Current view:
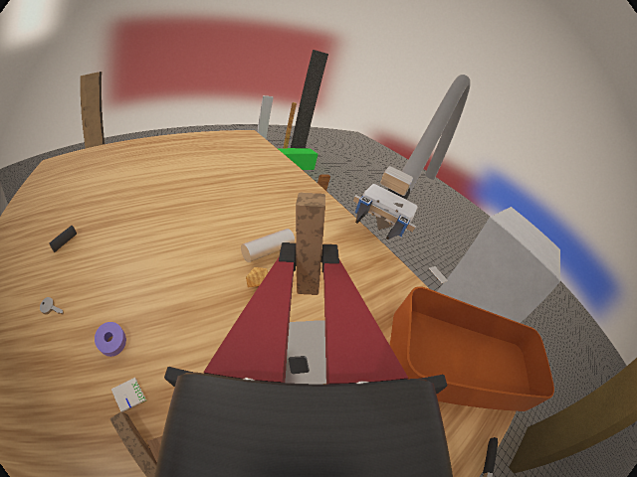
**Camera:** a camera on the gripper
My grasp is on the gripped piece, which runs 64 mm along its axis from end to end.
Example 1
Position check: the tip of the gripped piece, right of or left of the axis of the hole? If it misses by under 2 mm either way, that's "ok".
left
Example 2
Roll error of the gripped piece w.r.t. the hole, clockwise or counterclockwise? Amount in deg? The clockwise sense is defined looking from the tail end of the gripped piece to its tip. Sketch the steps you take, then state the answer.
Across its tip, its midline runs from (297, 285) to (319, 287)
Matched to the hole, that would run from (297, 287) to (318, 285)
So it's rolled about 15° clockwise
=> clockwise, 15°
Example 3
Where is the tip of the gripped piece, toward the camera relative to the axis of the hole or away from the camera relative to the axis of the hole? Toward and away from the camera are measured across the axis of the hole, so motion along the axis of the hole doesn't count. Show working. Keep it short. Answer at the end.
Tip at (308, 286), hole at (298, 364)
Gap along the axis ≈ 63.5 mm
Pushed straight in, it lands at (293, 332)
Its miss has a component of 28.7 px away from the camera
Scale that way ≈ 1.05 px/mm
Offset = 28.7 / 1.05 = 27.3 mm
=> away
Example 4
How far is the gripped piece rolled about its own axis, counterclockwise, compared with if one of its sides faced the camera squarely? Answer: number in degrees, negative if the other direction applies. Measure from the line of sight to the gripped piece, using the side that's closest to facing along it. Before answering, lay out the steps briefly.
Across its tip, its midline runs from (297, 285) to (319, 287)
Square to the camera, that would run from (297, 286) to (319, 286)
So it's rolled about 2° clockwise
=> -2
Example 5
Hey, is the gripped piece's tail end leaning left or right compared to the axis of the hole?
left
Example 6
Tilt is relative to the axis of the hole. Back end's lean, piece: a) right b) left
b
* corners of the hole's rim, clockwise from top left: (287, 357), (306, 355), (309, 372), (291, 374)
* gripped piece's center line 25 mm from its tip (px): (309, 258)
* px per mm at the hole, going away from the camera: 1.1
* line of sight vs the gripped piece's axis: 42°
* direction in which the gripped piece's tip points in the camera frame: [-0.05, 0.80, 0.59]
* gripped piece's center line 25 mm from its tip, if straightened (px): (316, 259)
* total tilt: 11°
